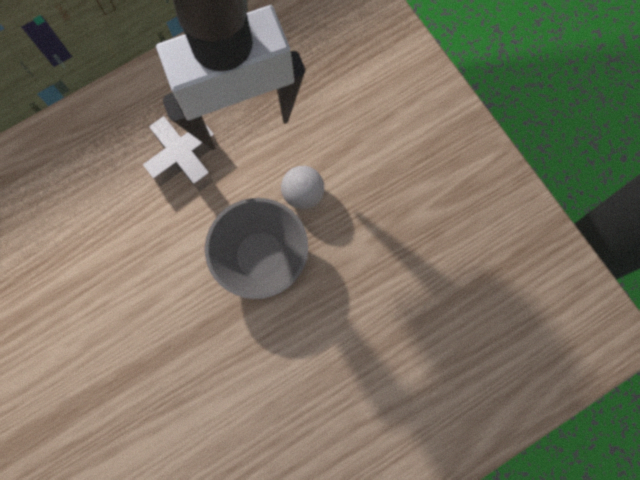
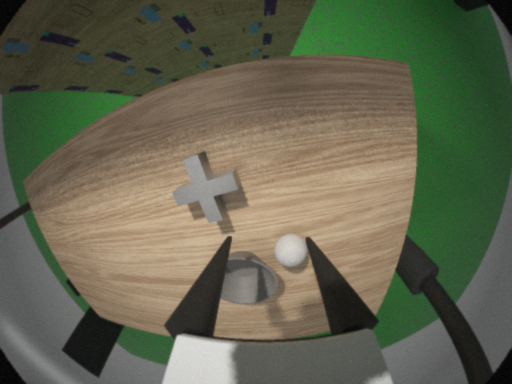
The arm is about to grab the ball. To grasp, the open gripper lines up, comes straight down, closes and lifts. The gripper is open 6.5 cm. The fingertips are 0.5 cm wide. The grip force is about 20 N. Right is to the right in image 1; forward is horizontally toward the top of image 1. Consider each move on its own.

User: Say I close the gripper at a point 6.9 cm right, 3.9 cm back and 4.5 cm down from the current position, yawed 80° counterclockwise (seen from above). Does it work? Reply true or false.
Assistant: false

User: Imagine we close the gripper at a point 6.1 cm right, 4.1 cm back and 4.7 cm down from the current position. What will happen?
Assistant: A finger hits the bowl on the way in.

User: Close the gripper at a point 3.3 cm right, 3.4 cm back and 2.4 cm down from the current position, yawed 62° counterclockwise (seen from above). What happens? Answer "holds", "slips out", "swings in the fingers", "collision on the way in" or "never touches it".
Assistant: never touches it

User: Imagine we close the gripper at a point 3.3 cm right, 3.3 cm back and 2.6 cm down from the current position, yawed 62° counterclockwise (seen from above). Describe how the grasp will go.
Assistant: The fingers miss it, and close on air.

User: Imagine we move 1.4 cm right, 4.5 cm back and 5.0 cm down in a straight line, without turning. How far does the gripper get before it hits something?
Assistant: About 4.6 cm
